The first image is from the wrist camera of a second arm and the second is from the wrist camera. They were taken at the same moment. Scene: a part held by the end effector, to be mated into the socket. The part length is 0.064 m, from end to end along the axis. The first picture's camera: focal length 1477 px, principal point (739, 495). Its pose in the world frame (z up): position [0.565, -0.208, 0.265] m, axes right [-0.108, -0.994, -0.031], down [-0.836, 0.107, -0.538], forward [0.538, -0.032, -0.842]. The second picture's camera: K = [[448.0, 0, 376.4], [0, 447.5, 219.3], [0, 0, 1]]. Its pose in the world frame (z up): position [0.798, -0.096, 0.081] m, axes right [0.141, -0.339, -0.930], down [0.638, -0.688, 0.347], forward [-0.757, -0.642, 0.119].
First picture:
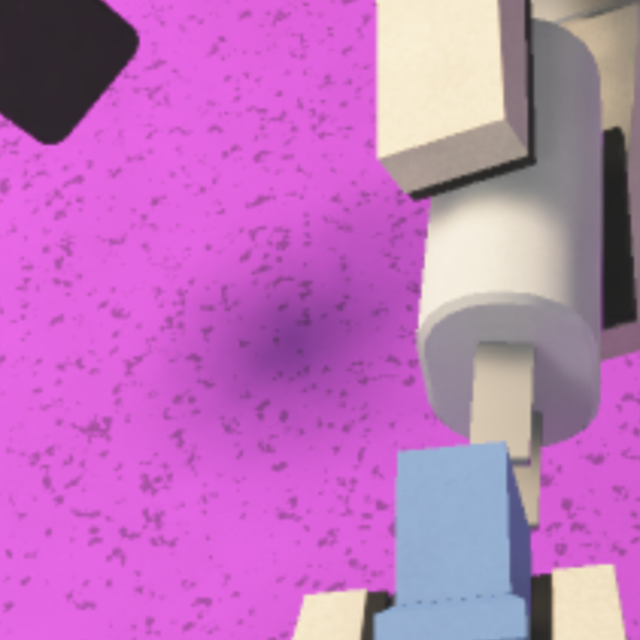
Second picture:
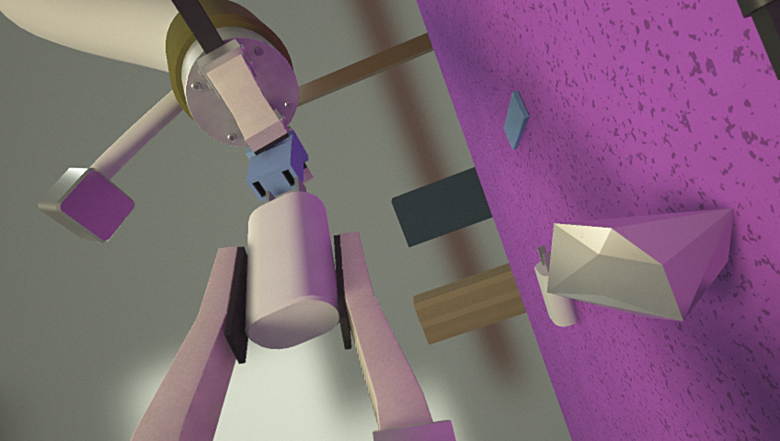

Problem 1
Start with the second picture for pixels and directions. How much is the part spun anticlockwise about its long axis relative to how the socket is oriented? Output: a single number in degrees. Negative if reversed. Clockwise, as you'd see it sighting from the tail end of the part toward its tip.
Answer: +3
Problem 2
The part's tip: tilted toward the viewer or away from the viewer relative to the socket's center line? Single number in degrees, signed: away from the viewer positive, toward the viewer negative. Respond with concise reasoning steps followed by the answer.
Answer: Tip at (285, 188)
50 mm back along its center line: (292, 288)
If it were straight, that would be at (279, 285)
The difference has a component of 2.3 px away from the viewer
At about 2.16 px/mm, that's 2.3 / 2.16 = 1.1 mm
Its tail end leans asin(1.1 / 50) = 1° that way, so its tip points toward the viewer
Final answer: -1
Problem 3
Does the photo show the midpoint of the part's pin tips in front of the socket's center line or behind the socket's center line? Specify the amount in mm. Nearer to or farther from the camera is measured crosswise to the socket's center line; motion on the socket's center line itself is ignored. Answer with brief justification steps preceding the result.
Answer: The second picture: tip at (285, 188), socket at (274, 183)
The first picture: tip at (504, 499), socket at (467, 494)
Let g be the gap along the axis, d the offset away from the second picture's camera, and s the offset to the right in the second picture
s ≈ 4.4 mm
In the second picture it looks 1.5 mm out along the axis: 0.59 g + 0.81 d - 0.02 s = 1.5
In the first picture it looks -0.6 mm out along the axis: 0.85 g + 0.35 d - 0.39 s = -0.6
Solving: g = 0.7 mm, d = 1.4 mm
Final answer: behind, 1.4 mm
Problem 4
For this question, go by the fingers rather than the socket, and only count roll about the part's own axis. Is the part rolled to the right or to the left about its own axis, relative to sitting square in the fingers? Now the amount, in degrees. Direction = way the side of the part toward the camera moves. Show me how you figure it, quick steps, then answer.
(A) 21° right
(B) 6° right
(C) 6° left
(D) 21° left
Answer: Across its tip, its midline runs from (270, 196) to (301, 181)
Square in the fingers, that would run from (267, 191) to (304, 185)
So it's rolled about 21° to the left
Final answer: D
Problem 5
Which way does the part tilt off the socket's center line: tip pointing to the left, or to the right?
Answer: left
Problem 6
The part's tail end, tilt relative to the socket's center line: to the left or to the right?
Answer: right
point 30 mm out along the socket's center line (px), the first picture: (463, 275)
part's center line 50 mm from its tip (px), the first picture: (521, 174)
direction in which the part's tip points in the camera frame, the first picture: [0.05, 0.83, -0.56]
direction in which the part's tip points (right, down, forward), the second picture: [-0.18, -0.67, 0.72]
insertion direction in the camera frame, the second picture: [-0.11, -0.65, 0.75]
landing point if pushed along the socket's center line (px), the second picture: (286, 187)
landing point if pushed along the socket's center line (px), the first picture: (505, 504)
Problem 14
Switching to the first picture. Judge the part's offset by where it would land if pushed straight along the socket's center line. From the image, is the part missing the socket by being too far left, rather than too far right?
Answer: No
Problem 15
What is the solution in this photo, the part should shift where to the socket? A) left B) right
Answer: A
